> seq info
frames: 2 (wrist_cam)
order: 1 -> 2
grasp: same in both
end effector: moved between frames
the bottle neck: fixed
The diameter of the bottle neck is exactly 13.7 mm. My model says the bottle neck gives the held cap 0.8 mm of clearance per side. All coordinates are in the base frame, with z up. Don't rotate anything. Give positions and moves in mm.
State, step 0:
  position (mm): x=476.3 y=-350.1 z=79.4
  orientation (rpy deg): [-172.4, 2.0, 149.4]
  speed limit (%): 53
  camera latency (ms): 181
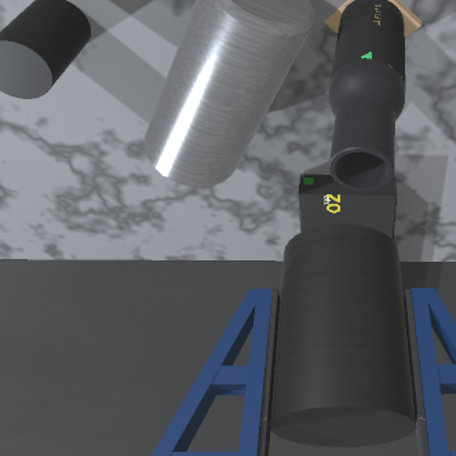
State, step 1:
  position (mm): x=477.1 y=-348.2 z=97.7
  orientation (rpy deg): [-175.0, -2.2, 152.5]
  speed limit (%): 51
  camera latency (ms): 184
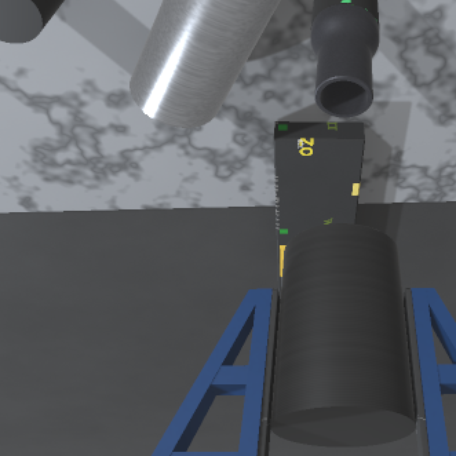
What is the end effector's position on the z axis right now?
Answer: 97.7
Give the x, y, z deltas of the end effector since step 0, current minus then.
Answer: x=0.8 y=1.9 z=18.3
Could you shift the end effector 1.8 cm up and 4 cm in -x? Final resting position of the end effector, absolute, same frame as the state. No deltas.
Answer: x=437.1 y=-348.2 z=115.7
